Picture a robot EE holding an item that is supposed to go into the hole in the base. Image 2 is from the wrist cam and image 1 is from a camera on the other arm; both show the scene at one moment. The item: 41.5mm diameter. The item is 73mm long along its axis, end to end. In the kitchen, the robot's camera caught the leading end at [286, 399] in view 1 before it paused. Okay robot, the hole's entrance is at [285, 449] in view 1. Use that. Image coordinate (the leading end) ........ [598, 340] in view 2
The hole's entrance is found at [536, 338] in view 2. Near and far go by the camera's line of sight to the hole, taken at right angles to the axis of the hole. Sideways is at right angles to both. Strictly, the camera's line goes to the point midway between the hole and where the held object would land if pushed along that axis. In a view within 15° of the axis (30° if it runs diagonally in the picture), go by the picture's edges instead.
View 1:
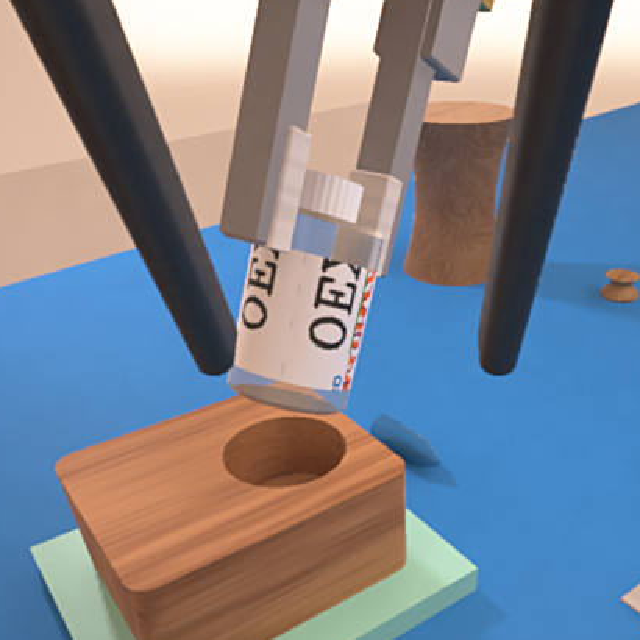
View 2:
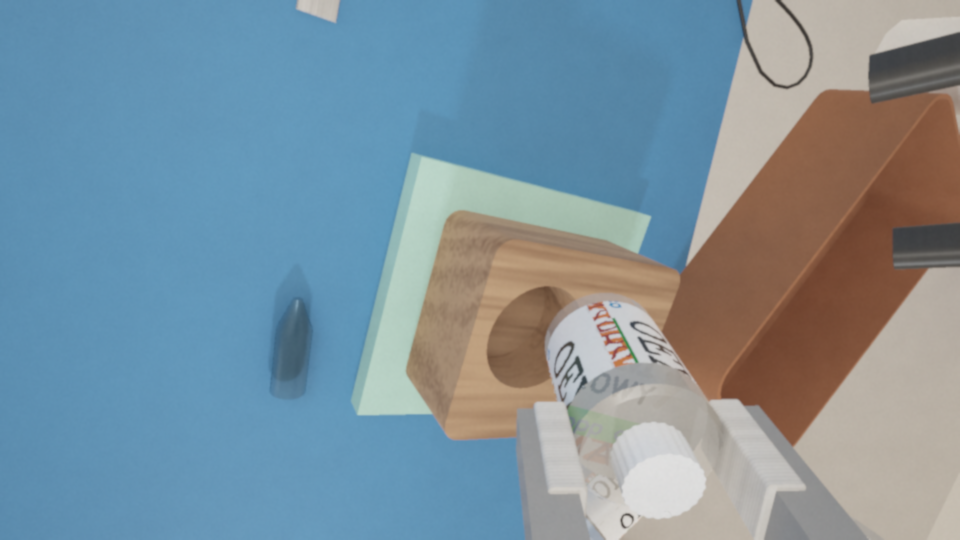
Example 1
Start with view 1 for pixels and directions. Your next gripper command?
Tilt the item's back end 19.0° left and 18.6° toward the camera, pivoting on its leading end. Move the item 3.0 mm left and 14.4 mm away from the camera. Then slide it straight in.
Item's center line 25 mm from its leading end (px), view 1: [301, 328]
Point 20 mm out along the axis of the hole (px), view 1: [278, 405]
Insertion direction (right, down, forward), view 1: [0.01, 0.79, 0.62]
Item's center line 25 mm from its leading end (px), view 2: [615, 377]
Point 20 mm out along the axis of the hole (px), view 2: [563, 360]
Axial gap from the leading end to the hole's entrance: 31.0 mm
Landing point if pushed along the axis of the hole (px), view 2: [552, 308]
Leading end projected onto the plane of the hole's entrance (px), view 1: [295, 469]
